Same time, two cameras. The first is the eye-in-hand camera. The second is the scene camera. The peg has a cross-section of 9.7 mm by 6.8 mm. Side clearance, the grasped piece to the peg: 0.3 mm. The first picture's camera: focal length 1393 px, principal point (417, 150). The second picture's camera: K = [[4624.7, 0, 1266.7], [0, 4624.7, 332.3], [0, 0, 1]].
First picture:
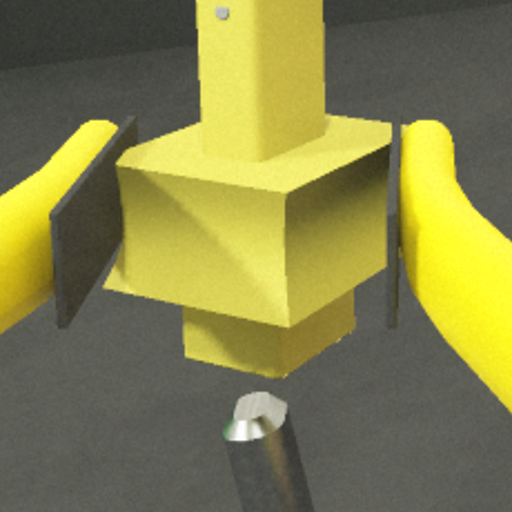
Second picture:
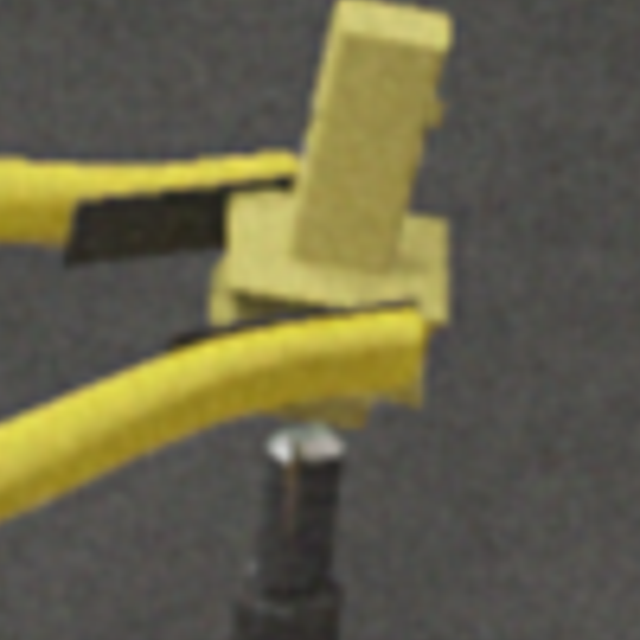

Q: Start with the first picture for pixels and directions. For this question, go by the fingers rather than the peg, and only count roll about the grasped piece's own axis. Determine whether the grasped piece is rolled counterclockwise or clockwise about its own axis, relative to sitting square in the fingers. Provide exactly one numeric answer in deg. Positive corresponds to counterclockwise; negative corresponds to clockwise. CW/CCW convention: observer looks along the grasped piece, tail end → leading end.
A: -28
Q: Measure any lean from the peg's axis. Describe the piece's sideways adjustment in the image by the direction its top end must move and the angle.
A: Left, 12°
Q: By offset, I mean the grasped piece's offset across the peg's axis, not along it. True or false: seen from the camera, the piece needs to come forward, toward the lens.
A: False
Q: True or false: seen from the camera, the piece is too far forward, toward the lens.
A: True
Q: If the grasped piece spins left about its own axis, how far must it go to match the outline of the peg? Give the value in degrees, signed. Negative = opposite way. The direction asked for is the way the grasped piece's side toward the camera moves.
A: -28
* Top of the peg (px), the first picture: (251, 405)
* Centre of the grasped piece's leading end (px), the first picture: (271, 343)
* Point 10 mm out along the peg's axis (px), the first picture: (229, 321)
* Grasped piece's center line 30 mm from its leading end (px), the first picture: (263, 61)
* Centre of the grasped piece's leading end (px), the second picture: (304, 394)
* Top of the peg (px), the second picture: (306, 433)
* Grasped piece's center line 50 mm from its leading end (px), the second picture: (384, 58)
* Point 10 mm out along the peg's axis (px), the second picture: (314, 362)
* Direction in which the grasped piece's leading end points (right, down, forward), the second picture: [-0.30, 0.80, 0.52]
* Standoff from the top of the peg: 8.1 mm
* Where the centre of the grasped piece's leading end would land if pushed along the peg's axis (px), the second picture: (298, 453)
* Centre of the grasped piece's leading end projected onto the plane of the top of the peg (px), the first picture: (289, 412)
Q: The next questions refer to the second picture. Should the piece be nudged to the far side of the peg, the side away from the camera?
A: Yes
